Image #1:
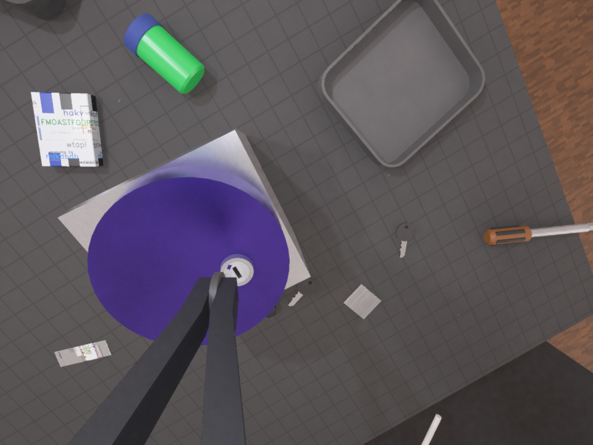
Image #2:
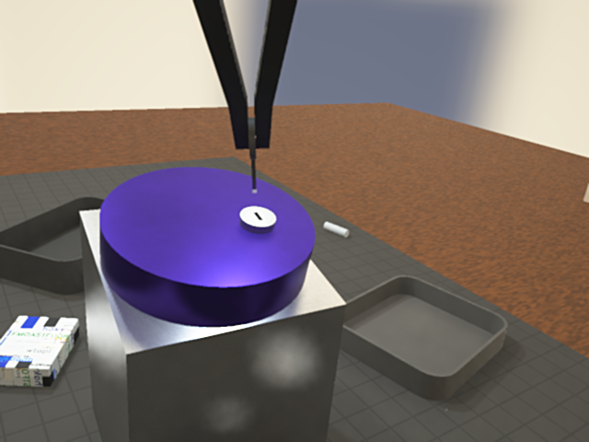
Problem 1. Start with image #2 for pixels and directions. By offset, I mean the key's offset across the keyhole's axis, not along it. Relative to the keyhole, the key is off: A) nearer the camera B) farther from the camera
B
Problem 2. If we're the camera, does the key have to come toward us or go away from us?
toward us
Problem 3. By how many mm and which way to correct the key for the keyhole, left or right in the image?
3.8 mm right
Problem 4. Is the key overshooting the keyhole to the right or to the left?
left
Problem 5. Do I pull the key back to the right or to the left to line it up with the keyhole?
right
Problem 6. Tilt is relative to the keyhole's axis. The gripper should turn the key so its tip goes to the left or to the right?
So the tip goes to the left.
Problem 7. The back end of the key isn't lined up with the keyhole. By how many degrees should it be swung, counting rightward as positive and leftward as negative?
+11°
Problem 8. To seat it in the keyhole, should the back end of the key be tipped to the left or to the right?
right
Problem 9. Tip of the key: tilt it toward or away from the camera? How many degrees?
Away, 5°
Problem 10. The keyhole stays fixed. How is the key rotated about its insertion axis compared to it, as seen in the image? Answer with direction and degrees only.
clockwise 25 degrees
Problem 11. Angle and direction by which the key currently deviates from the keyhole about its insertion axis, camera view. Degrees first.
25° clockwise
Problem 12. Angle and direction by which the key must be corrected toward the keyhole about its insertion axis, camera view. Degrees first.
25° counterclockwise
